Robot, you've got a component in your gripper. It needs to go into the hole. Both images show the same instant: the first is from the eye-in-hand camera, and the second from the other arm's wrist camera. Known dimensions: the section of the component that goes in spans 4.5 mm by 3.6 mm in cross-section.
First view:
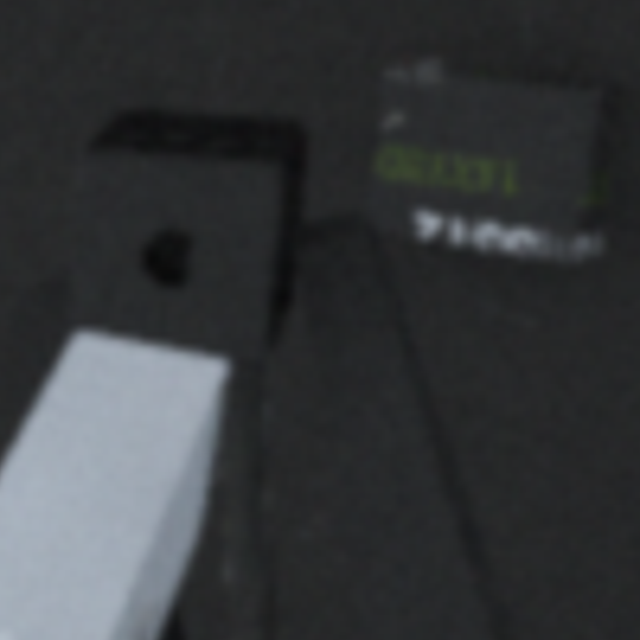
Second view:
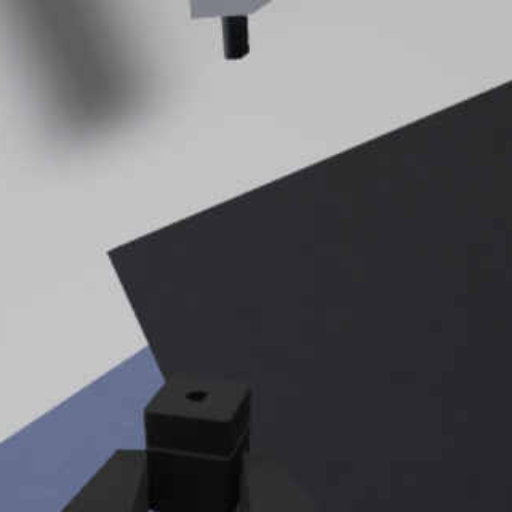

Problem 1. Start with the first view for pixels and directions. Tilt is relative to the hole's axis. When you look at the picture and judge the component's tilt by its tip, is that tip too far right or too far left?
The tip is too far right.

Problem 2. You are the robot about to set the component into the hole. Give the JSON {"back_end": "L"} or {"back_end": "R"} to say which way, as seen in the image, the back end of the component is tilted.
{"back_end": "L"}

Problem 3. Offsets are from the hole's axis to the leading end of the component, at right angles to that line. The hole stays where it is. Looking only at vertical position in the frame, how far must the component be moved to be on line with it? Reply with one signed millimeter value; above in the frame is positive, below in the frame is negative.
-3.3 mm

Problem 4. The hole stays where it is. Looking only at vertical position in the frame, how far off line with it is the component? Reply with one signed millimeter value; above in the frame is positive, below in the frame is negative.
+3.3 mm

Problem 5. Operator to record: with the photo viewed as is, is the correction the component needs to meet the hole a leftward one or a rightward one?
Leftward

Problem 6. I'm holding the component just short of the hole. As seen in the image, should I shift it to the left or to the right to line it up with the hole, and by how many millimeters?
To the left, 6.5 mm

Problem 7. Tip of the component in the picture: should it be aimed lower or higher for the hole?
lower
